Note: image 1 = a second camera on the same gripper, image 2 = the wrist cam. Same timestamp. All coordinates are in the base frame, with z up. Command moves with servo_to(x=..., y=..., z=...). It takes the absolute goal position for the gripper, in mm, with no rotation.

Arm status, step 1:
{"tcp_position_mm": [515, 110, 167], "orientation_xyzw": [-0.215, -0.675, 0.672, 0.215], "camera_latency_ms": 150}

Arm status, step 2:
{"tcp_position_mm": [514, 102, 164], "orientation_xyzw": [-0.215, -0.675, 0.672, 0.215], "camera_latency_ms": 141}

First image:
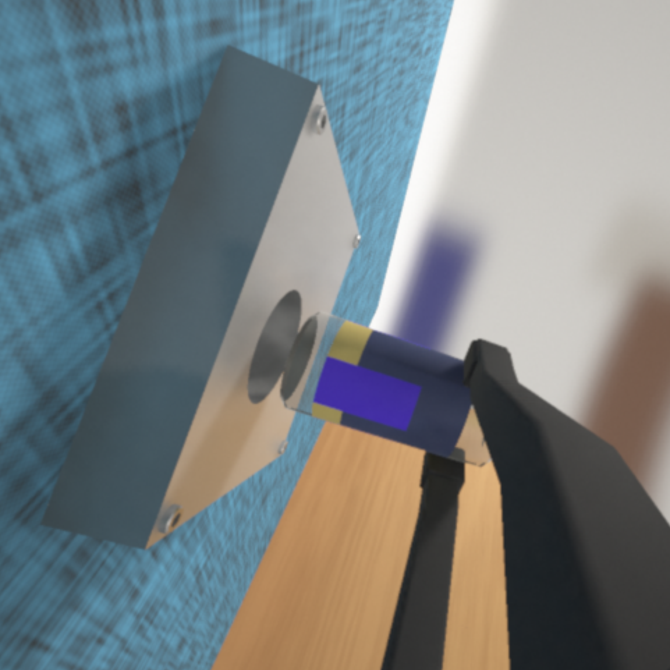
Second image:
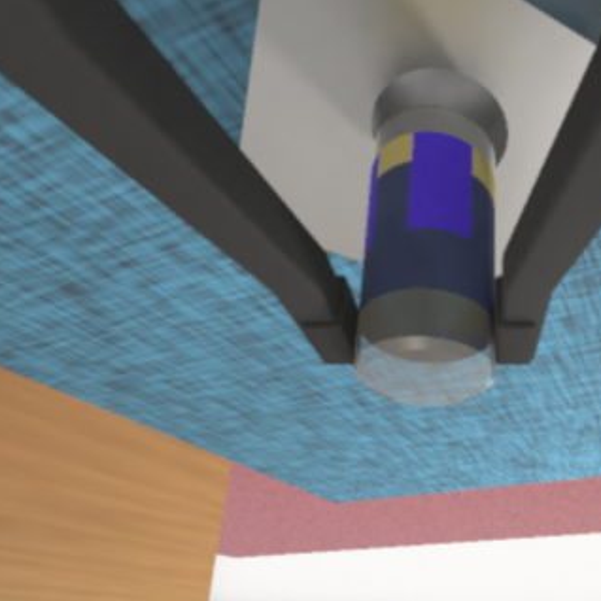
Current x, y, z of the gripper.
[514, 102, 164]
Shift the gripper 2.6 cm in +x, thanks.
servo_to(x=540, y=102, z=164)
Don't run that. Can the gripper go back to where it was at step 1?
servo_to(x=515, y=110, z=167)
